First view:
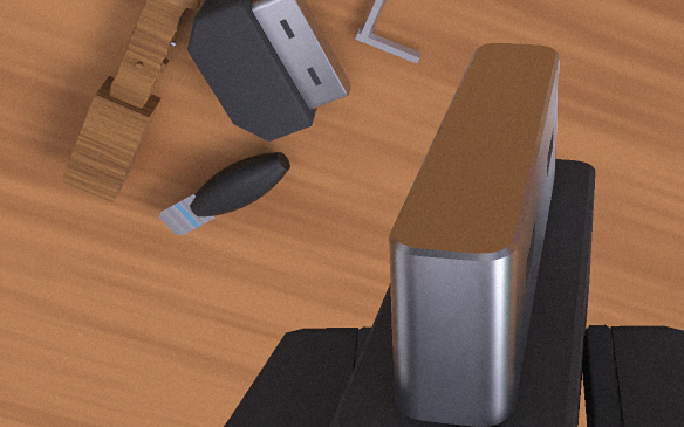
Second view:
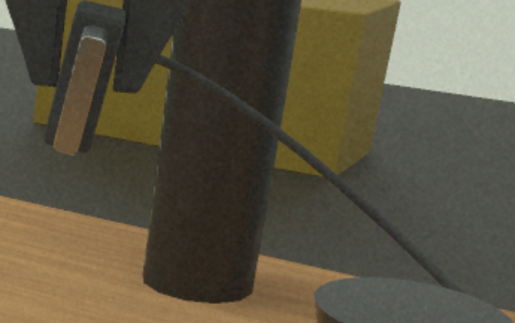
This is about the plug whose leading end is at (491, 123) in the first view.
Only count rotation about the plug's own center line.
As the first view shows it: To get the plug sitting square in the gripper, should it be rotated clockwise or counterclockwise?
counterclockwise

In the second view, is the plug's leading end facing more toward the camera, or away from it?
toward

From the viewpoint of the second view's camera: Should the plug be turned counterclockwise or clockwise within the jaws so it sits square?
counterclockwise

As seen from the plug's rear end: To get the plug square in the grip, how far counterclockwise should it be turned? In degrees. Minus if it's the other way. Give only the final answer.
-9
